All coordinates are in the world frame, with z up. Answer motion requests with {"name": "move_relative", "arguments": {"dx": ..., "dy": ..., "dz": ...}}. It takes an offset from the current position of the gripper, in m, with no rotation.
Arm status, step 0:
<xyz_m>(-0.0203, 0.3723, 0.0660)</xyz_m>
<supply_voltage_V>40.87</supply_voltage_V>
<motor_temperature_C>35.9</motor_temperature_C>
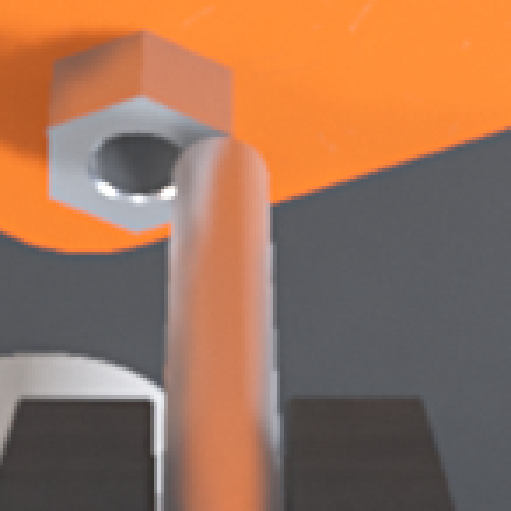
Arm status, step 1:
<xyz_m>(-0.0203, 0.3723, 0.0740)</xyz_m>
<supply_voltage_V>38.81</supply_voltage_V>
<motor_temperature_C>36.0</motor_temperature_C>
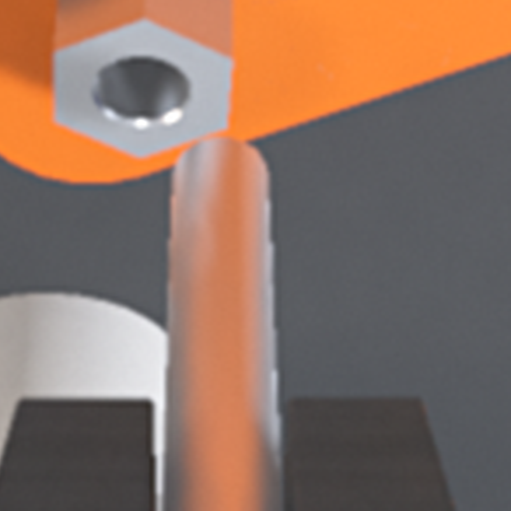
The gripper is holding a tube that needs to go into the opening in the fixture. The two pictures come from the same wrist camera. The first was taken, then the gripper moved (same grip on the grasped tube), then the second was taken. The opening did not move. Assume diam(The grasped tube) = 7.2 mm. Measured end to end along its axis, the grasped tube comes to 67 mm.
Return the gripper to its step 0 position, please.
{"name": "move_relative", "arguments": {"dx": 0.0000, "dy": 0.0000, "dz": -0.0080}}

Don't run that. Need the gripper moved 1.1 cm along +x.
{"name": "move_relative", "arguments": {"dx": 0.0110, "dy": 0.0000, "dz": 0.0000}}
